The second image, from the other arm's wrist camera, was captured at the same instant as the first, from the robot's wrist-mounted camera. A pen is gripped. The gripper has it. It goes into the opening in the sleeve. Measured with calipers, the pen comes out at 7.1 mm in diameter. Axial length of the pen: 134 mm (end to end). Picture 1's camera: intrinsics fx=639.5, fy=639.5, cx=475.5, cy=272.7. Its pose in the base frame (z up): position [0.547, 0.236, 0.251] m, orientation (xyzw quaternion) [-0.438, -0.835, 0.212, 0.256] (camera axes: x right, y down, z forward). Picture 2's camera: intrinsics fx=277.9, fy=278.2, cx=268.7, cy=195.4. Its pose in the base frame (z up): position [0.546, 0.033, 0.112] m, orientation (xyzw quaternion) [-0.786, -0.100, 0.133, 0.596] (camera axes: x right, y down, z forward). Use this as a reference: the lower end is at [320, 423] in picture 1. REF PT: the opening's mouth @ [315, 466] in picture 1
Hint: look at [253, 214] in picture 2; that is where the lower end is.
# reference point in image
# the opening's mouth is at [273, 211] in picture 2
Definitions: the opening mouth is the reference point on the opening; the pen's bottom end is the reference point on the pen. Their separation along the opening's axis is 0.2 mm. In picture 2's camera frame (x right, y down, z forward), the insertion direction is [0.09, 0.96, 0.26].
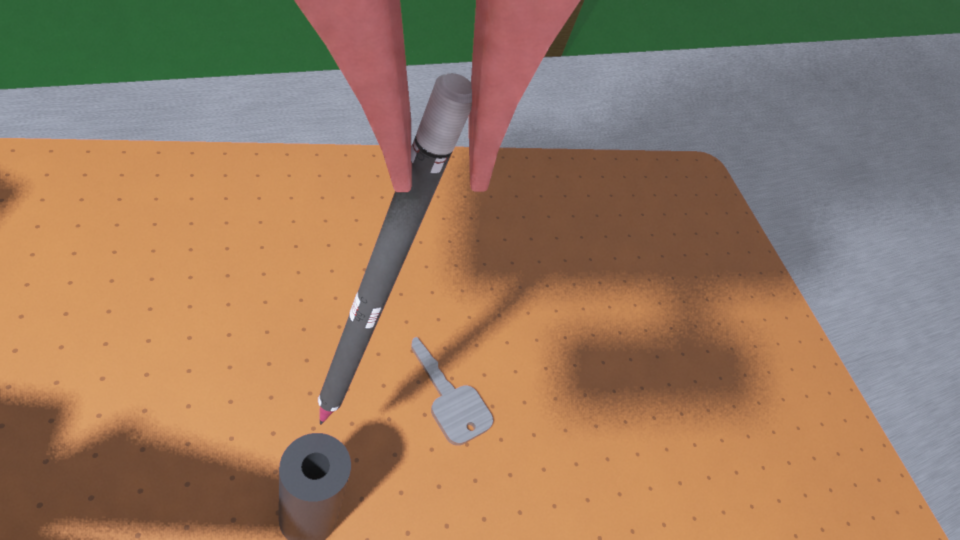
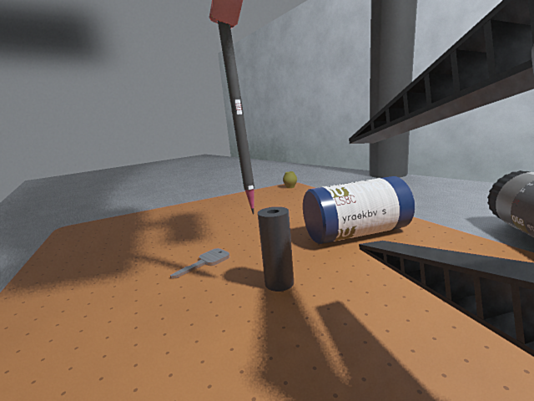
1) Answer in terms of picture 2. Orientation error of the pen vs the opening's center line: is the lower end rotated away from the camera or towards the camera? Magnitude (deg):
towards, 6°

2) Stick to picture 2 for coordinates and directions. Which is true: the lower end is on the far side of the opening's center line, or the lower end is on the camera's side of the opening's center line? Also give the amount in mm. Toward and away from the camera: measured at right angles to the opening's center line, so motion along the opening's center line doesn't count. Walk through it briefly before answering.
Picture 2: lower end at [253, 214], opening at [273, 211]
Picture 1: lower end at [320, 423], opening at [315, 466]
Let g be the gap along the axis, d the offset away from picture 2's camera, and s the offset to the right in picture 2
s ≈ -13.3 mm
In picture 2 it looks -0.7 mm out along the axis: 0.95 g + 0.31 d + 0.01 s = -0.7
In picture 1 it looks -0.2 mm across the axis (right is positive): 0.99 d - 0.16 s = -0.2
Solving: g = 0.2 mm, d = -2.4 mm
So: camera's side, 2.4 mm

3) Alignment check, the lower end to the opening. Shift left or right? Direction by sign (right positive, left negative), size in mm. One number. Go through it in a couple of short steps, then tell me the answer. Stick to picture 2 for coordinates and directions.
Lower end at [253, 214], opening at [273, 211]
Gap along the axis ≈ 0.2 mm
Pushed straight in, it lands at [253, 214]
Its miss has a component of 19.9 px left
Scale that way ≈ 1.5 px/mm
Offset = 19.9 / 1.5 = 13.3 mm
So: 13.3
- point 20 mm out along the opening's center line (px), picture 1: [318, 441]
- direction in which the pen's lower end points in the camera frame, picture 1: [-0.34, 0.58, 0.74]
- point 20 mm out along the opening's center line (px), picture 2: [270, 182]
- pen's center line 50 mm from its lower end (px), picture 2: [241, 137]
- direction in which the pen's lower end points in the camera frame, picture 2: [0.14, 0.98, 0.16]
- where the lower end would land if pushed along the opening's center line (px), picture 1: [320, 424]
